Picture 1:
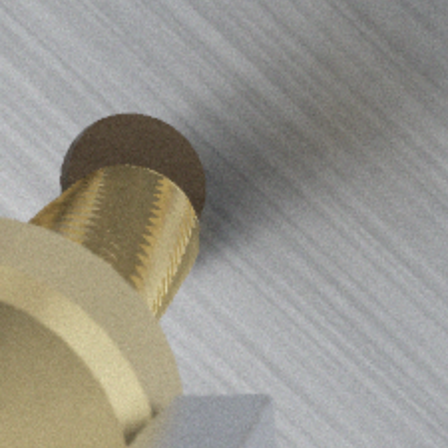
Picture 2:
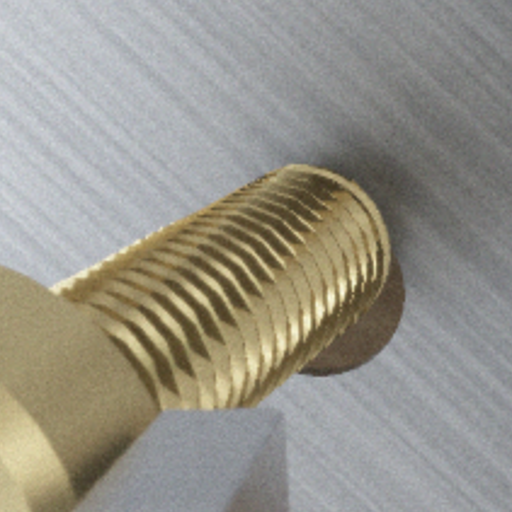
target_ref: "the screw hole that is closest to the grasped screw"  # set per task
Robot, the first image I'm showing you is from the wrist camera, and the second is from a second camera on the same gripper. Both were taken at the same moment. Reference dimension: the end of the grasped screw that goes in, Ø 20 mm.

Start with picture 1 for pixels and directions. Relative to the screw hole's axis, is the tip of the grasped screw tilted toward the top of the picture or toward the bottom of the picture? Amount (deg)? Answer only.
0°
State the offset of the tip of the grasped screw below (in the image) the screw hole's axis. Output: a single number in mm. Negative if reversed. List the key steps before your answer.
Tip at [127, 232], screw hole at [133, 185]
Gap along the axis ≈ 2.5 mm
Pushed straight in, it lands at [134, 228]
Its miss has a component of 42.7 px toward the bottom of the picture
Scale that way ≈ 7.07 px/mm
Offset = 42.7 / 7.07 = 6.0 mm
So: 6.0
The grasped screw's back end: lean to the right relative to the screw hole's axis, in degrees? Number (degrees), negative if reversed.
8
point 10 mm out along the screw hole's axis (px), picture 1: [106, 201]
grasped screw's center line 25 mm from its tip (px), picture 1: [85, 282]
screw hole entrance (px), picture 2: [316, 291]
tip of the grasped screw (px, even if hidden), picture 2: [310, 246]
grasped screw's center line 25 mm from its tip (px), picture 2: [213, 312]
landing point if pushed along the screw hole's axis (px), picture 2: [316, 241]
